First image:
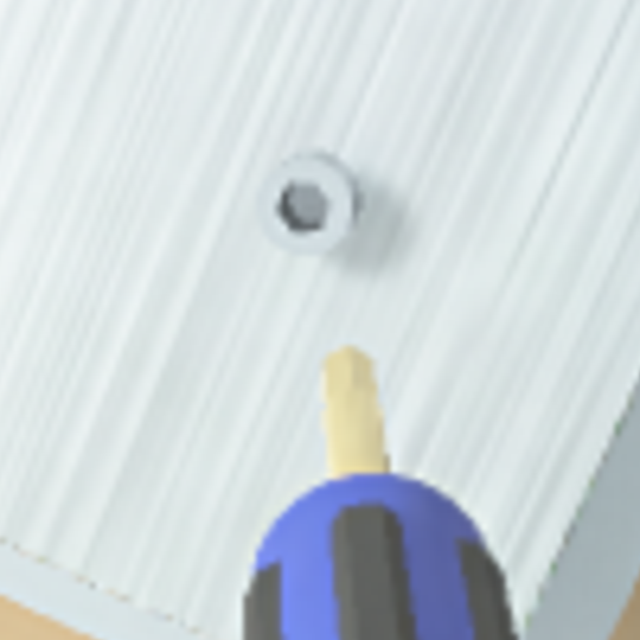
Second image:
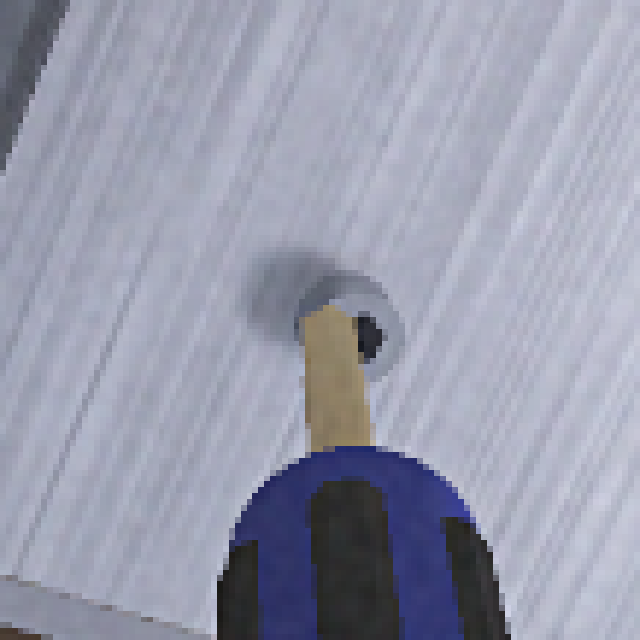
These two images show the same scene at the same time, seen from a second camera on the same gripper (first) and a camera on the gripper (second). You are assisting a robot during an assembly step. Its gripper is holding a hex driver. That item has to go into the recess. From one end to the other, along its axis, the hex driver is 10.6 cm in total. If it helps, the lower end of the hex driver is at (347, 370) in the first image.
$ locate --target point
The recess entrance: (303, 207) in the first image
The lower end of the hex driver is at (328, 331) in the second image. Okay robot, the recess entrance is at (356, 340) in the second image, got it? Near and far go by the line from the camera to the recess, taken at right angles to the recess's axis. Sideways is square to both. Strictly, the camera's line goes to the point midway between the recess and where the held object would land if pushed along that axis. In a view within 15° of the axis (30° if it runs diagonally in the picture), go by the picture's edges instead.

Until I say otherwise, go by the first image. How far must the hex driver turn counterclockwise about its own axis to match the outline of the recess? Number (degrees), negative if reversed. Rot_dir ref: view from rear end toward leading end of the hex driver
-22

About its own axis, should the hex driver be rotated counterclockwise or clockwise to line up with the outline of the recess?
clockwise

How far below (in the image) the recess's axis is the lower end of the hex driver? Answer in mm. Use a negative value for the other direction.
7.8

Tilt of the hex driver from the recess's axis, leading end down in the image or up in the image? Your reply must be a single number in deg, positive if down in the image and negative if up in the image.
-5

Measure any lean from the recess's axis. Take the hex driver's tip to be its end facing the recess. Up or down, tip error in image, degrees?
Up 5°
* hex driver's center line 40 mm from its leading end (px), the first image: (371, 578)
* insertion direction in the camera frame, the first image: [0.19, -0.32, 0.93]
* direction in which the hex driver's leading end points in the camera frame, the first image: [0.00, -0.40, 0.92]
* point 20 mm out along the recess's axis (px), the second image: (429, 458)
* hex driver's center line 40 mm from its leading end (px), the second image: (353, 556)
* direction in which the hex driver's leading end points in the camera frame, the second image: [0.00, -0.40, 0.92]
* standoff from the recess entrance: 17.2 mm
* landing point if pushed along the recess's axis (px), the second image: (270, 236)
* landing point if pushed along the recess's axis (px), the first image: (387, 322)
